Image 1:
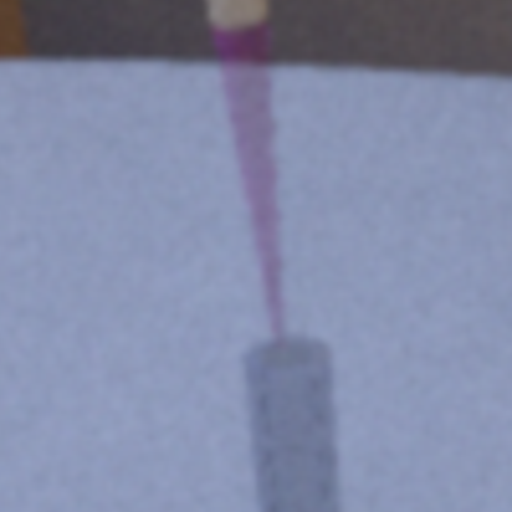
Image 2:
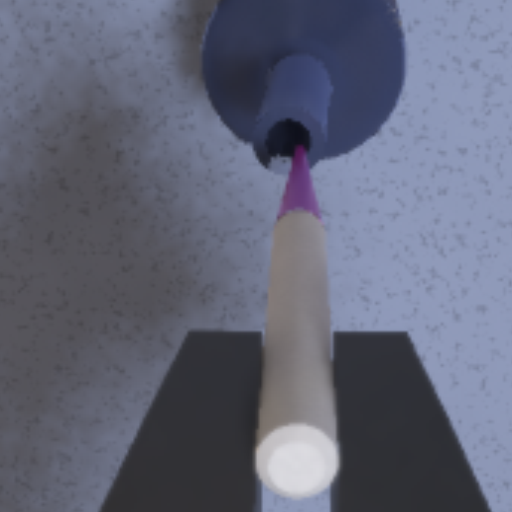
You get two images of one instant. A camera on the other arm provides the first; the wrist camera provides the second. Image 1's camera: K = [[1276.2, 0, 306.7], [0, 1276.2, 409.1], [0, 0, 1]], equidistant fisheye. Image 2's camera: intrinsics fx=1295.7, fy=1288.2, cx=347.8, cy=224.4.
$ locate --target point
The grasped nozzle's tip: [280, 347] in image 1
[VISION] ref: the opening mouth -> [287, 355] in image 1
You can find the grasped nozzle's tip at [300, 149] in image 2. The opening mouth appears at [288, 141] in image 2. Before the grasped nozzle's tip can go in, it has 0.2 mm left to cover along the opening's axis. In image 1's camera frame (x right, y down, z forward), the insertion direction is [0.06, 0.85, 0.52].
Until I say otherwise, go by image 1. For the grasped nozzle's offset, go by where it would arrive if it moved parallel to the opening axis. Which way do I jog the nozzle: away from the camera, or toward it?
toward

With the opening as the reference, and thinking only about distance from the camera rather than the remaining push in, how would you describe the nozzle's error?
Further from the camera than the target

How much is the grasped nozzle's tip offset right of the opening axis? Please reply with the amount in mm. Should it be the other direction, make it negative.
-0.7

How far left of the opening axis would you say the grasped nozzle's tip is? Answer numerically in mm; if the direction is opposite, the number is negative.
+0.7

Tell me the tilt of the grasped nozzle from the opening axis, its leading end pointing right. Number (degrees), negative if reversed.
+2

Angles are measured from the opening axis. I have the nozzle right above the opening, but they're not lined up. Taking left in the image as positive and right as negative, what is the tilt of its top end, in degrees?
2°
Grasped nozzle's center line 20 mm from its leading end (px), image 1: [262, 203]
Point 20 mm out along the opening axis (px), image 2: [281, 176]
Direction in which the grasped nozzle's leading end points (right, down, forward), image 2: [-0.03, -0.30, 0.95]
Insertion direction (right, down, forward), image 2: [0.00, -0.31, 0.95]
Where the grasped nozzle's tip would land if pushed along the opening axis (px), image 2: [300, 149]
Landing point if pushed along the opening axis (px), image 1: [280, 348]
